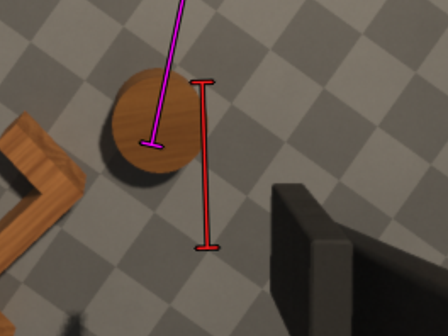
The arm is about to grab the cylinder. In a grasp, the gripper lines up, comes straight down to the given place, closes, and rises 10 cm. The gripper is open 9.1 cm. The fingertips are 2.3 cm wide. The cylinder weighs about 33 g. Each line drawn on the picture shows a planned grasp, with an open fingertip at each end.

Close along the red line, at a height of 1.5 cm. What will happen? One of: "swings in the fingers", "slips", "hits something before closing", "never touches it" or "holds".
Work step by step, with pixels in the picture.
Open fingertips: (202, 82) and (207, 247)
Way in: a finger hits the cylinder at (182, 86).
Answer: hits something before closing
